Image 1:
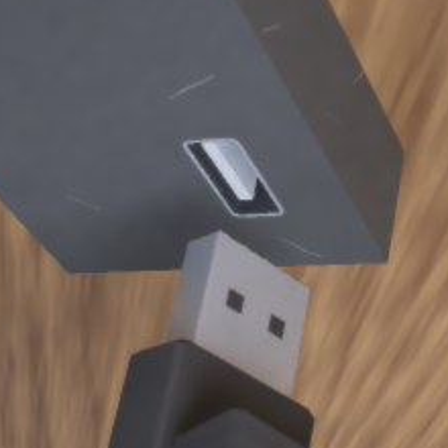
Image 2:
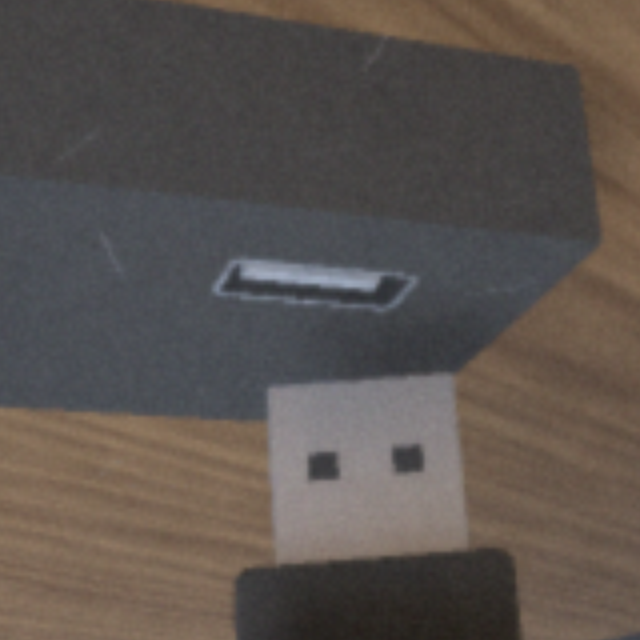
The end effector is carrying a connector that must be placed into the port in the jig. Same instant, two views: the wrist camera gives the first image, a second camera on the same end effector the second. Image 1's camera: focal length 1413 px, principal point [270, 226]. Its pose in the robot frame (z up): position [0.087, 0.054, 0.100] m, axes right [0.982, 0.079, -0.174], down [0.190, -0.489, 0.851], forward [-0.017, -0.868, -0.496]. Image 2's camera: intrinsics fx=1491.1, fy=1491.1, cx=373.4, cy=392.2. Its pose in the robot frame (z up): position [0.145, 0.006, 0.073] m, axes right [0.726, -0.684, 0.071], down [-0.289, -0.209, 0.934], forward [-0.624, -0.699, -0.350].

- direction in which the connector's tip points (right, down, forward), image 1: [0.17, -0.85, 0.50]

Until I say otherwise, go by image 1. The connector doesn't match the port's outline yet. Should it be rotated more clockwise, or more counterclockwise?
It should be rotated more clockwise.
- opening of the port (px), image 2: [315, 284]
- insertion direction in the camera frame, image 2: [-0.07, -0.93, 0.35]
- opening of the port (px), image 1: [234, 178]
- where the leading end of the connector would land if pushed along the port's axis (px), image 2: [352, 271]
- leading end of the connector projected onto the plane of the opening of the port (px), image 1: [266, 187]
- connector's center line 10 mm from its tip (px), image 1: [229, 361]
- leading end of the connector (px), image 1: [250, 264]
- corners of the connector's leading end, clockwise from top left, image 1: [186, 240], [220, 228], [311, 287], [278, 298]
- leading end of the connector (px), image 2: [361, 389]
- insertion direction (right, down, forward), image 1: [0.17, -0.85, 0.50]
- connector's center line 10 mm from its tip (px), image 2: [372, 539]

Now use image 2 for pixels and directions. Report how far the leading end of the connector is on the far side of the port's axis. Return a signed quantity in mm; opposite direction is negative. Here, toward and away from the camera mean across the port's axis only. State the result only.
-1.8

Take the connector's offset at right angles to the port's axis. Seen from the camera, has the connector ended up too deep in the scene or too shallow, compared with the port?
Too shallow
